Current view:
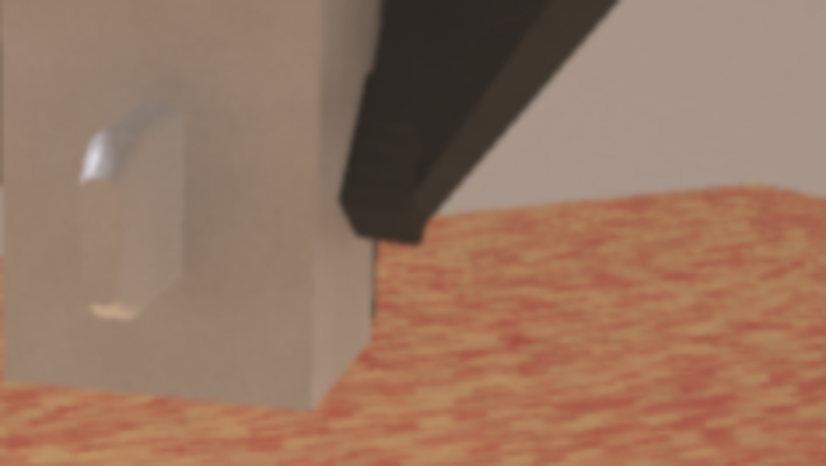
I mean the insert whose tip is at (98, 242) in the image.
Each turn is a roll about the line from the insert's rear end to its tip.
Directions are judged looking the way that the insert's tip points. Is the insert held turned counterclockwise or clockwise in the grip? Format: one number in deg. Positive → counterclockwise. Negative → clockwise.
-3.1

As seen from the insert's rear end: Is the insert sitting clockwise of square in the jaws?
Yes

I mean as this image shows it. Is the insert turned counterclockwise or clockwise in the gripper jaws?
Counterclockwise

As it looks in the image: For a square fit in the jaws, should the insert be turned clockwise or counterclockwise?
Clockwise
